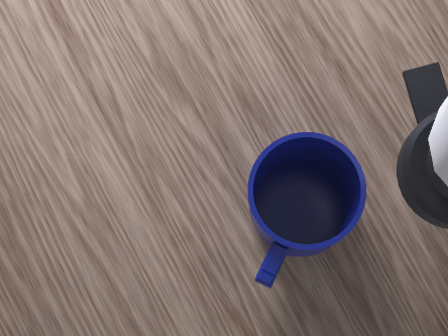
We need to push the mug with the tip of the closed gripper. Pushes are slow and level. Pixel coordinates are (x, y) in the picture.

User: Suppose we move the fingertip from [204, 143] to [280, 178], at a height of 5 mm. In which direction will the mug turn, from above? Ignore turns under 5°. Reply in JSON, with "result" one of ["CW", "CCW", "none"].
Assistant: {"result": "CW"}

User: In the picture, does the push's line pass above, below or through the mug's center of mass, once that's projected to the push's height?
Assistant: Above it

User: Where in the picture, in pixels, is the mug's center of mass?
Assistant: [299, 207]

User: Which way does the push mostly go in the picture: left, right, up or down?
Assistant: right
